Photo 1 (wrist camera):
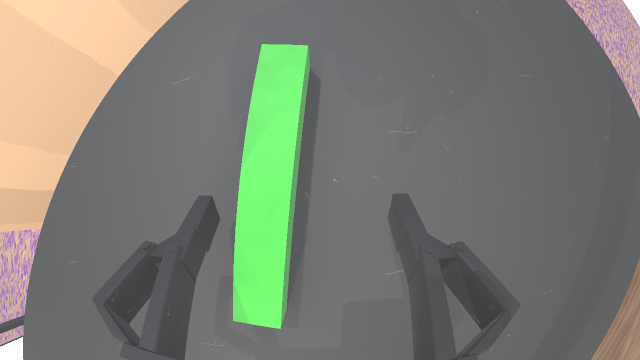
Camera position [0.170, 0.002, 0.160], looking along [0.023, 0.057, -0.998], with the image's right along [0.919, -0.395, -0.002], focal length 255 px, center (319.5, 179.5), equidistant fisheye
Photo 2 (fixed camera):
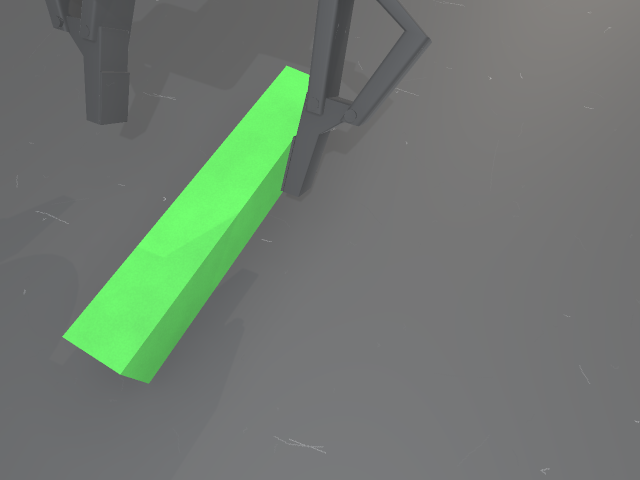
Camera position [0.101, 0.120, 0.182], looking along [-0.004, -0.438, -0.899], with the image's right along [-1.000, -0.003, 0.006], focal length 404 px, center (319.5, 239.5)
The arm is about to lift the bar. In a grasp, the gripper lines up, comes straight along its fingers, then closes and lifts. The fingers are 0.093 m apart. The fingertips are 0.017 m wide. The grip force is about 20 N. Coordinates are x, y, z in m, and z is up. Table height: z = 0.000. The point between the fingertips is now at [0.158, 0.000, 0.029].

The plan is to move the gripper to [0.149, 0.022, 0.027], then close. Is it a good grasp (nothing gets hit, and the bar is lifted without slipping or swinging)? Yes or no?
Yes

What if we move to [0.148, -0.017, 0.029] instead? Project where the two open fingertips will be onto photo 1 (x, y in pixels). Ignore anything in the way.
[212, 242] and [383, 243]

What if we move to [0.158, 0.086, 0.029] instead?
[177, 79] and [325, 66]

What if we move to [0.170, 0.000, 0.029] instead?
[234, 199] and [408, 197]
